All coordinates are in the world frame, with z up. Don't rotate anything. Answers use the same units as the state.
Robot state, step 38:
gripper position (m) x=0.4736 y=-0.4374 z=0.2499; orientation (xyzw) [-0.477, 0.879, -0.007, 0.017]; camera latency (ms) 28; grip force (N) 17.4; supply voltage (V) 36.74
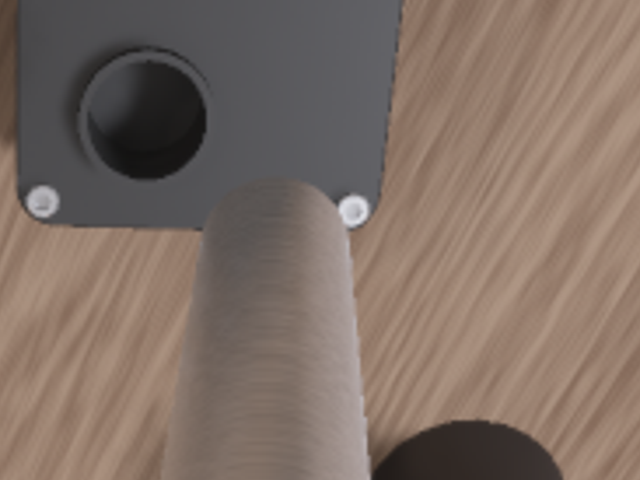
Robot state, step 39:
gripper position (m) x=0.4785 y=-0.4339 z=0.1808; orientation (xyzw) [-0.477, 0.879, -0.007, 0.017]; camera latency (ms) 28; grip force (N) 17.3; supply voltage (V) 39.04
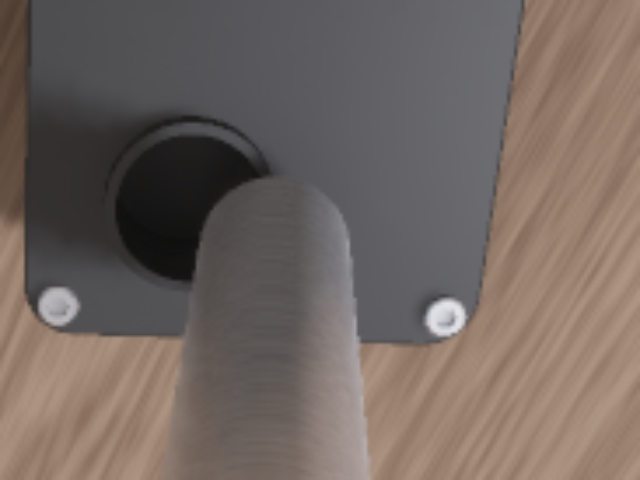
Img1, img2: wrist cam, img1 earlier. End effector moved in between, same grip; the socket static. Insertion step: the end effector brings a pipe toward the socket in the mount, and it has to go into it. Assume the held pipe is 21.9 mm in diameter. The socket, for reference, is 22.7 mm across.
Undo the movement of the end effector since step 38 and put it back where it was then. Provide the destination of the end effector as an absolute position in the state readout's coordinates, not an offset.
x=0.4736 y=-0.4374 z=0.2499
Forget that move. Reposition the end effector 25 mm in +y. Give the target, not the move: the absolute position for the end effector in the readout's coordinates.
x=0.4785 y=-0.4089 z=0.1808
